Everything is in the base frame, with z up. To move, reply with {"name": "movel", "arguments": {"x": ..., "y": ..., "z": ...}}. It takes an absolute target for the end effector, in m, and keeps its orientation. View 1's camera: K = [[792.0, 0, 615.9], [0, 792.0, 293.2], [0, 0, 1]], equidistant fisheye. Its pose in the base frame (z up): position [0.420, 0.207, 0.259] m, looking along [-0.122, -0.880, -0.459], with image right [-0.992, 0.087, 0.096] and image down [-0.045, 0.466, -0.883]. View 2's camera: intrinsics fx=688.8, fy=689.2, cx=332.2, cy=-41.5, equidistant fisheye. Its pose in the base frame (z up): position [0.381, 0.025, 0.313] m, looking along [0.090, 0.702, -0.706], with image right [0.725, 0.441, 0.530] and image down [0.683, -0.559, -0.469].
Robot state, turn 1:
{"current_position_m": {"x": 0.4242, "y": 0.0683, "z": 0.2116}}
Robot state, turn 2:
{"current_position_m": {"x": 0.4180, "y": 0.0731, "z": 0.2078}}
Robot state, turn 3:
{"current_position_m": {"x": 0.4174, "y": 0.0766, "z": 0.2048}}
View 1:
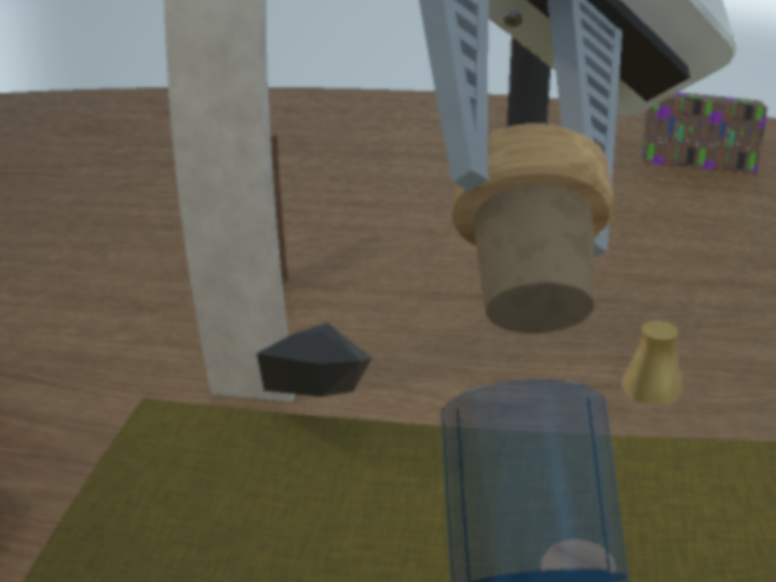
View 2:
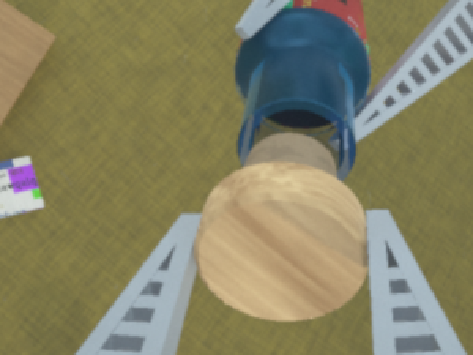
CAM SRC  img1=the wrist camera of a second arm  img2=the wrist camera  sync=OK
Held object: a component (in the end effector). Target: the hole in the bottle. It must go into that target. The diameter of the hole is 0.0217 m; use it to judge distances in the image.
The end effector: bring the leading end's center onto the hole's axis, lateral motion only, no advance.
{"name": "movel", "arguments": {"x": 0.4213, "y": 0.0750, "z": 0.2016}}
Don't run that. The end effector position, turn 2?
{"x": 0.4180, "y": 0.0731, "z": 0.2078}
